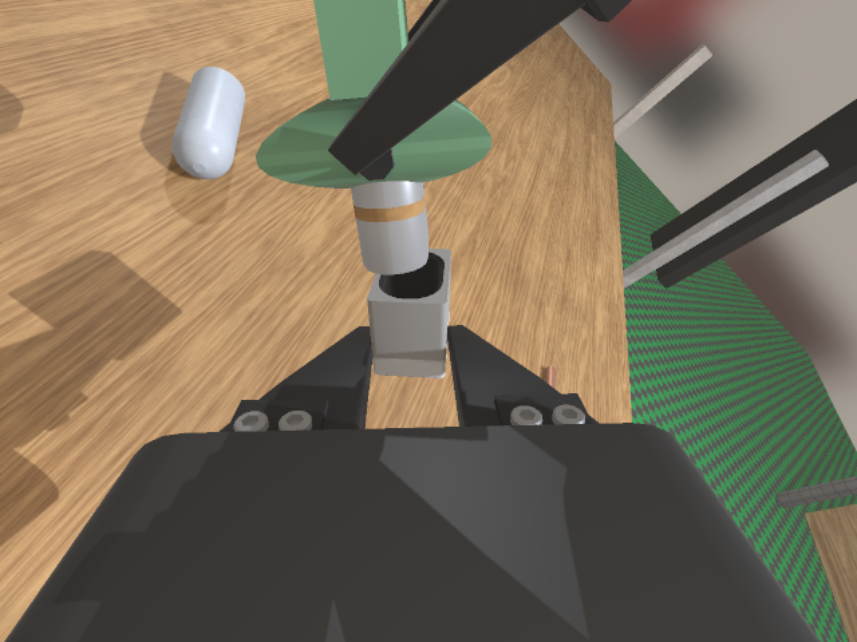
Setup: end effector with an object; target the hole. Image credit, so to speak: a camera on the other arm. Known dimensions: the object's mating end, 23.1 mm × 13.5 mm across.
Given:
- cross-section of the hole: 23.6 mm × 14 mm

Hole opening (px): [412, 272]
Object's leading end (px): [397, 254]
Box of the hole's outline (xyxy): [382, 252, 440, 296]
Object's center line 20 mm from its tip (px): [385, 156]
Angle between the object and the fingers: 50.9 degrees
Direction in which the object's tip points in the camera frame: [0.08, 0.87, 0.49]
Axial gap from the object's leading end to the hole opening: 13.2 mm
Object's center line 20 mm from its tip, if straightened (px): [393, 158]
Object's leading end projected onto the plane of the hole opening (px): [399, 305]
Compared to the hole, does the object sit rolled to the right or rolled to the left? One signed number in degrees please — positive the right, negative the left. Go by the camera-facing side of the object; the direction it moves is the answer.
4.7
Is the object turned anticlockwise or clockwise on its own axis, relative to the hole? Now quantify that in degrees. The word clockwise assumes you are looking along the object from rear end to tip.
Anticlockwise, 4.7 degrees
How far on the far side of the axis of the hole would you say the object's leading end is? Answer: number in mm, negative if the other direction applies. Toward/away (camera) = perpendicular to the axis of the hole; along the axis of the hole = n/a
-15.3
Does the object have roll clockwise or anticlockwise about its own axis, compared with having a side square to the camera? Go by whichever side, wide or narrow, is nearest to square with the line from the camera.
Clockwise
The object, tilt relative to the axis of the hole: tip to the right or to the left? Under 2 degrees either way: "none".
Right
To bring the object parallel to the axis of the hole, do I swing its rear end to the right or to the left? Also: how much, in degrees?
Right, 4.2 degrees
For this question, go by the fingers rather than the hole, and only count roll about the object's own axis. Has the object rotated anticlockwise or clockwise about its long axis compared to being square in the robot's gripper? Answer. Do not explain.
Anticlockwise
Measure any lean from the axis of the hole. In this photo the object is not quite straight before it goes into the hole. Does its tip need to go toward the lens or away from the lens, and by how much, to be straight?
Away from the lens, 6.3°
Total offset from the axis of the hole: 15.7 mm
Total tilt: 7.6 degrees
